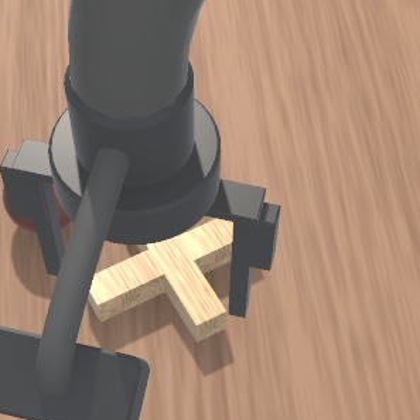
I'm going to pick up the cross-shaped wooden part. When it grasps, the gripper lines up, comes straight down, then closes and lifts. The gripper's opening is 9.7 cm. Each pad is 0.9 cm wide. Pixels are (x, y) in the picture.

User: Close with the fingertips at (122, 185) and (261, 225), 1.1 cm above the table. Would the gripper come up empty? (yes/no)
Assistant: yes
